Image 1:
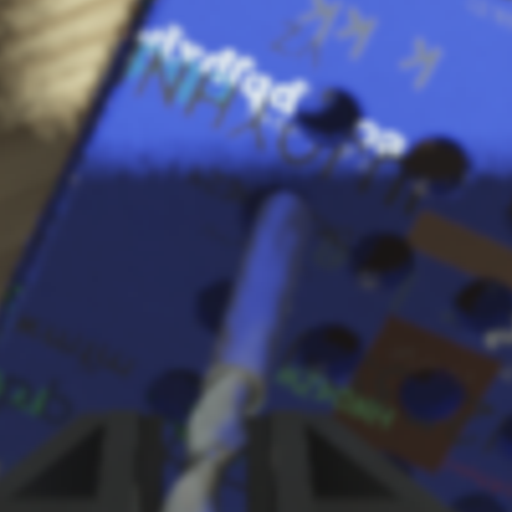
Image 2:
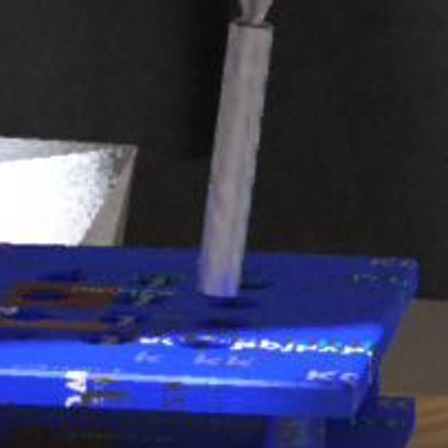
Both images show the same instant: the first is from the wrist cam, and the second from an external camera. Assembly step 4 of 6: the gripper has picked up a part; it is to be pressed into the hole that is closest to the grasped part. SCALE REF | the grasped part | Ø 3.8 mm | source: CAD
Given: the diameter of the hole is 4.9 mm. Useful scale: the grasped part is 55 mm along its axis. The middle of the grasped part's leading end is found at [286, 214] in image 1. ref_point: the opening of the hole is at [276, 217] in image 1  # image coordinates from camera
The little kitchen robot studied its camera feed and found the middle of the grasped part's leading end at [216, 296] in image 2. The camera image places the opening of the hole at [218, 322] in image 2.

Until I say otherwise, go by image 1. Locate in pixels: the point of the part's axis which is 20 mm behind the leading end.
[244, 356]

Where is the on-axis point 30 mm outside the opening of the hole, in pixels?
[268, 442]

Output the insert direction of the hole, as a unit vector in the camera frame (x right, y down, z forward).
[0.05, -0.58, 0.82]

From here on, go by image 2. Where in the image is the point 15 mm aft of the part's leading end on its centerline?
[238, 129]

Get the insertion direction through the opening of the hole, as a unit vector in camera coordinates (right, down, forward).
[-0.01, 0.99, 0.11]

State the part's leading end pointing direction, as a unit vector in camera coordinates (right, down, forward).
[-0.13, 0.99, 0.07]

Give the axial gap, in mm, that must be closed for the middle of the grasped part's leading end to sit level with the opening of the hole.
3 mm

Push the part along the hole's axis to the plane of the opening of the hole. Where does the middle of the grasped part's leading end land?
[216, 326]

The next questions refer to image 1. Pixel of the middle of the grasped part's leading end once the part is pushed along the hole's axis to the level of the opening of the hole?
[286, 198]

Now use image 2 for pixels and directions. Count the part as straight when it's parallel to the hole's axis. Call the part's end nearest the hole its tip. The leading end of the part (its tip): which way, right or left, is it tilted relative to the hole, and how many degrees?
Left, 7°

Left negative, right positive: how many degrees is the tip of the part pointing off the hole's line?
-7°

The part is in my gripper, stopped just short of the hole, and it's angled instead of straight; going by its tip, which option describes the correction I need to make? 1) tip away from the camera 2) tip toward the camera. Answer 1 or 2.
1

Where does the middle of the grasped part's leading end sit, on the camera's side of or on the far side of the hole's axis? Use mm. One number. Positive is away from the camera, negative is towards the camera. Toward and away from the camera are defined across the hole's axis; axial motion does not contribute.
-2

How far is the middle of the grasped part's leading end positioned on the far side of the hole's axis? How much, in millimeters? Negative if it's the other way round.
-2

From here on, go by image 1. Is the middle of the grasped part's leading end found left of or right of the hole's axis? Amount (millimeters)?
1 mm right

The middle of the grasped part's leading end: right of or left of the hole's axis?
Right
